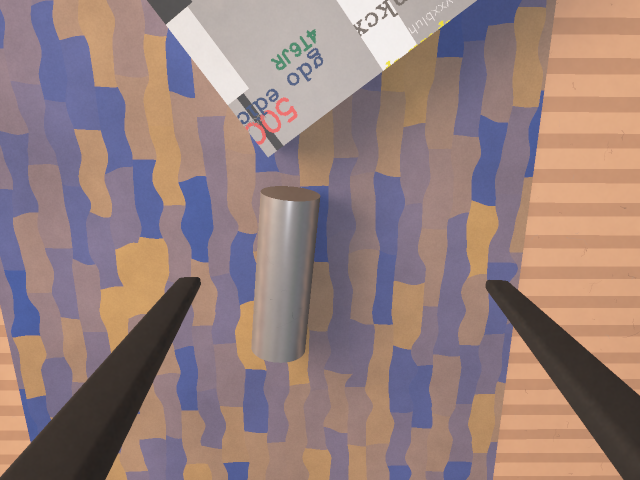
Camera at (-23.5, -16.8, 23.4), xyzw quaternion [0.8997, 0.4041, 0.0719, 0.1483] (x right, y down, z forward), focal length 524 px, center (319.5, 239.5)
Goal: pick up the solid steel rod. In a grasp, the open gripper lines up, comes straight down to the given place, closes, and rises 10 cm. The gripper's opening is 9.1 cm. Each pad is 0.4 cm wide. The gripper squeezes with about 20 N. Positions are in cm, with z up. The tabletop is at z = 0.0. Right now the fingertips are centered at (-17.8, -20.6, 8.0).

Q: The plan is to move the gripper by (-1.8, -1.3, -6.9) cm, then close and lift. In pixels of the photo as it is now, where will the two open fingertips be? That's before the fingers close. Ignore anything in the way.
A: (183, 208) and (389, 210)

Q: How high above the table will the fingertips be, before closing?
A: 1.1 cm

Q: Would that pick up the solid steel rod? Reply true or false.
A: true
